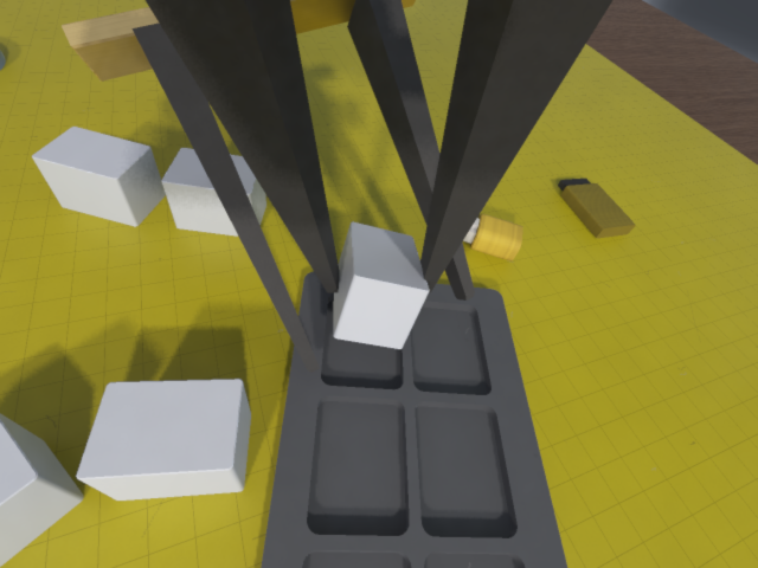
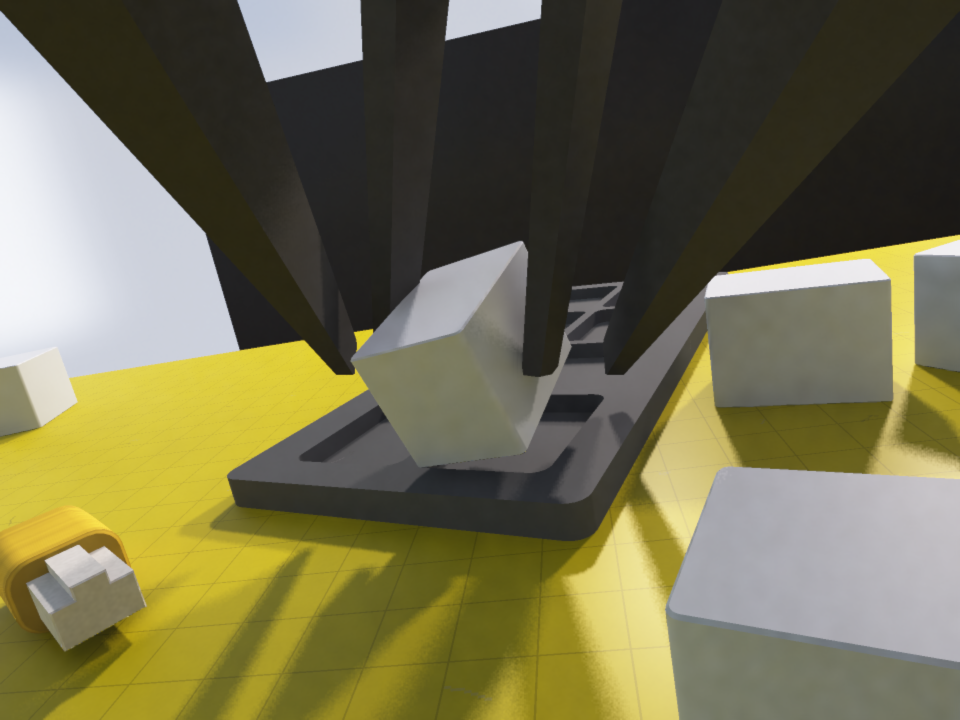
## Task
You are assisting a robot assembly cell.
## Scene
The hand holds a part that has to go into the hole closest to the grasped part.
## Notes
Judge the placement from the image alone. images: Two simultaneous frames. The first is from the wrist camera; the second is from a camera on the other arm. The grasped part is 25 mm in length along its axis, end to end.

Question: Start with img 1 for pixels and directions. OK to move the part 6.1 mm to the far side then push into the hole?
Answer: Not yet. That move goes the wrong way. Swing the part's top 6° left and 18° to the near side, pivoting on its lower end. Shift the part 6.1 mm to the near side. Then guide it straight in.
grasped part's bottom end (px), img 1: (365, 311)
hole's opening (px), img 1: (363, 337)
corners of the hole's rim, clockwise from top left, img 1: (328, 291), (400, 298), (403, 390), (319, 384)
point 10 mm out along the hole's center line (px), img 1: (367, 322)
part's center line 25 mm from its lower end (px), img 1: (387, 253)
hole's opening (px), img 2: (516, 427)
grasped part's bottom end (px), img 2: (498, 404)
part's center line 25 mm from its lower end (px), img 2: (440, 297)
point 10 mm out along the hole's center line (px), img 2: (508, 383)
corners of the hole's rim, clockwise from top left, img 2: (410, 466), (495, 395), (607, 393), (545, 473)
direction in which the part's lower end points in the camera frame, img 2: [0.44, 0.81, 0.40]
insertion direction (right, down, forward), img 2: [0.18, 0.95, 0.26]
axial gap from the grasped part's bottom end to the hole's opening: 7.9 mm
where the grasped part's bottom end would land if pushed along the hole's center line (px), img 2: (505, 440)
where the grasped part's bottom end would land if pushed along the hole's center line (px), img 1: (362, 322)
